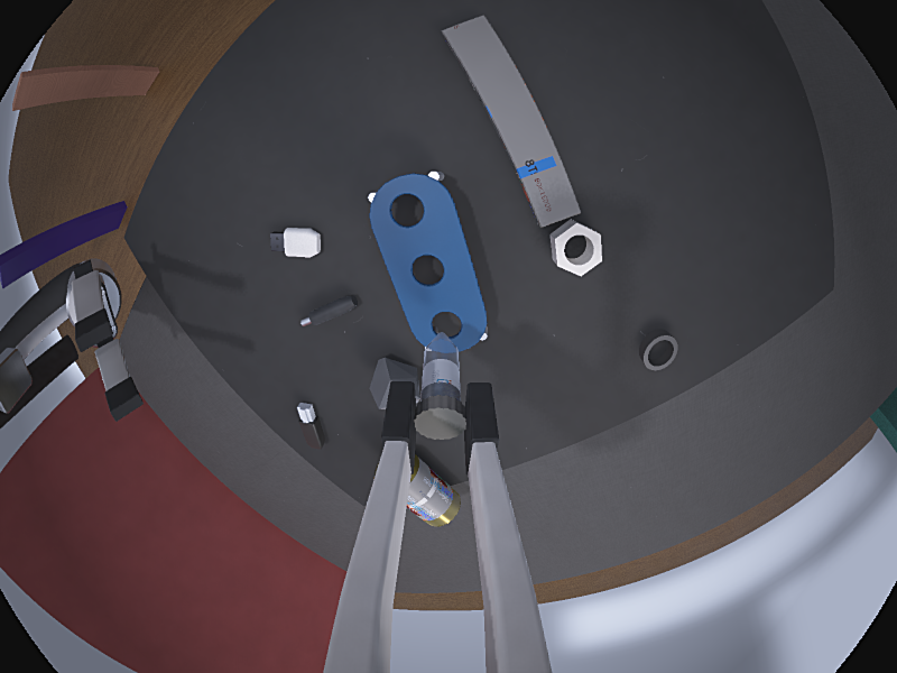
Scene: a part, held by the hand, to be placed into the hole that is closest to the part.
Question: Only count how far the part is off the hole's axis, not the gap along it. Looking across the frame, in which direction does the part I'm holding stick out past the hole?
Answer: To the left.
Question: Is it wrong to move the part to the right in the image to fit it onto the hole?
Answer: No
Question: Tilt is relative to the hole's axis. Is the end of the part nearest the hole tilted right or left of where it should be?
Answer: left
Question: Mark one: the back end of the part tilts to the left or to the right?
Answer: right
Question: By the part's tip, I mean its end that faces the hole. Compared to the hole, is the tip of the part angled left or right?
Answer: Left.
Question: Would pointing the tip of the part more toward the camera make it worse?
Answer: Yes
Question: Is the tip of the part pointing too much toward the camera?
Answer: Yes
